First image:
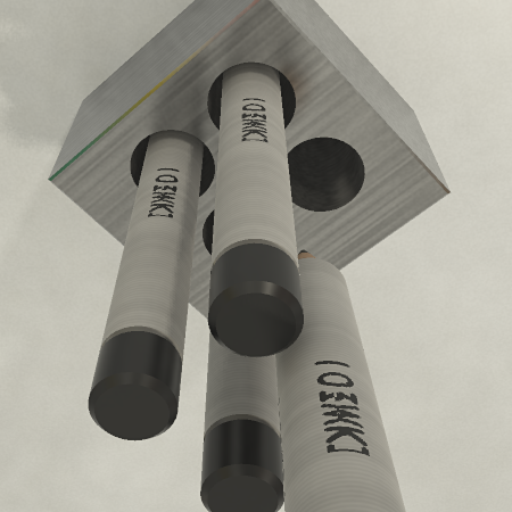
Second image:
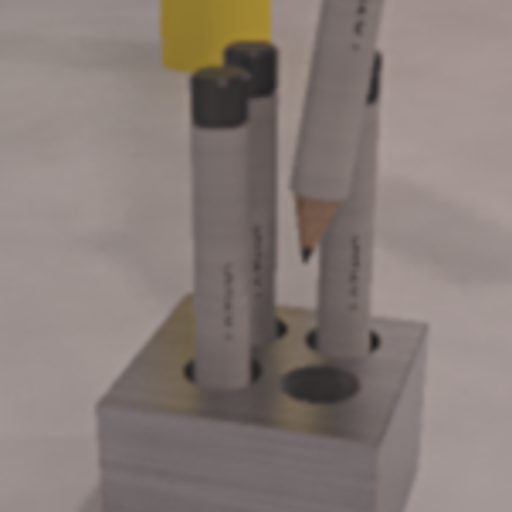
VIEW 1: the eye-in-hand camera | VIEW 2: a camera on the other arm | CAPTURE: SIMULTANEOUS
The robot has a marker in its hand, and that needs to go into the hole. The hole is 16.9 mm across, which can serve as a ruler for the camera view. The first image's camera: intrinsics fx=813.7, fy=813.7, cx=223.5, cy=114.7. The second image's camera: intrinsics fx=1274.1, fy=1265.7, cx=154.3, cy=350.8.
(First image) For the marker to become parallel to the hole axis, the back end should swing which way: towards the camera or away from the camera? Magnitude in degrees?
11° away
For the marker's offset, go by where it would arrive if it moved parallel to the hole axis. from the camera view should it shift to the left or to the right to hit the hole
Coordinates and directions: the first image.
to the right
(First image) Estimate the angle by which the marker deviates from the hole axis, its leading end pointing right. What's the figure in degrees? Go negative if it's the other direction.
-1
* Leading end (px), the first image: x=303, y=252
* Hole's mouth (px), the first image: x=322, y=175
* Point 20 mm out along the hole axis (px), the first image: x=331, y=231
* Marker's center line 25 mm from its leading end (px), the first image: x=314, y=325
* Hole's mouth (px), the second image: x=319, y=384
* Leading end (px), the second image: x=304, y=262
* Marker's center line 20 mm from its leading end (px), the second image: x=322, y=166
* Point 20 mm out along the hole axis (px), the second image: x=322, y=296
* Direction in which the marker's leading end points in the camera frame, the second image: [-0.13, 0.92, 0.37]
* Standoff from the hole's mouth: 26 mm
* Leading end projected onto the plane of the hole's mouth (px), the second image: x=302, y=374
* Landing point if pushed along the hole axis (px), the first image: x=294, y=178
